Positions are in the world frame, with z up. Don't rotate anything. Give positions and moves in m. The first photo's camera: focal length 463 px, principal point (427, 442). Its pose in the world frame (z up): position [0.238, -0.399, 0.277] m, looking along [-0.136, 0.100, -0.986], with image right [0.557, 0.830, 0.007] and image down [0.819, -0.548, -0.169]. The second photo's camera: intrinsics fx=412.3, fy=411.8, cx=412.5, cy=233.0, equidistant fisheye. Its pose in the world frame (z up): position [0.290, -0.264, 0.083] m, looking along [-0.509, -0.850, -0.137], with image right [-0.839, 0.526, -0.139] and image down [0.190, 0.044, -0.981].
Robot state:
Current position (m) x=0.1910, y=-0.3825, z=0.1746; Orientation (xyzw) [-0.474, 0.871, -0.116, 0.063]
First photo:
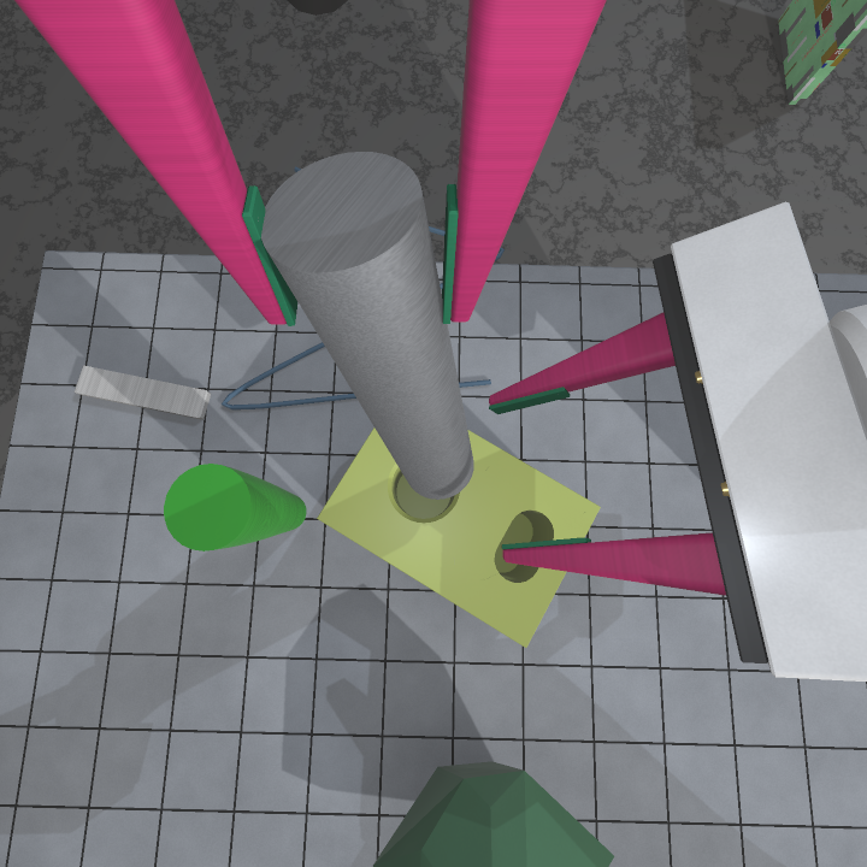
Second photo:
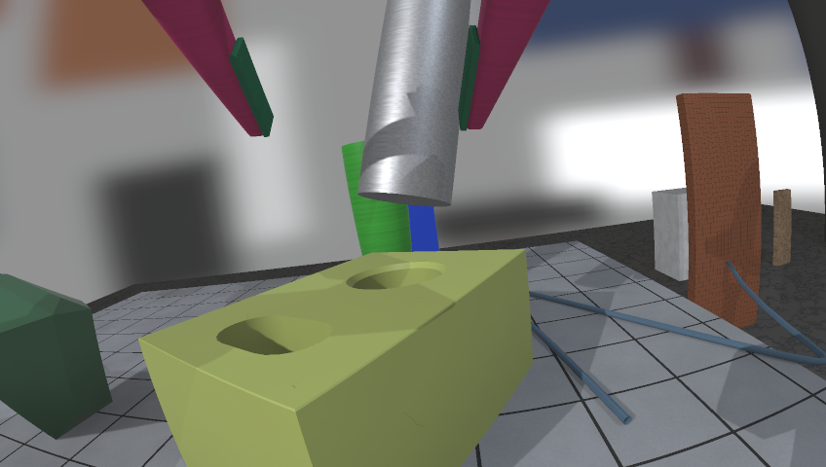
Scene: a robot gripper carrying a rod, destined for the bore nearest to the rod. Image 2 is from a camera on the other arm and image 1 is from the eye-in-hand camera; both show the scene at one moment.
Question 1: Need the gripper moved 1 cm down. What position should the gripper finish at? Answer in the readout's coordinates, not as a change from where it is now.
x=0.1910, y=-0.3825, z=0.1646
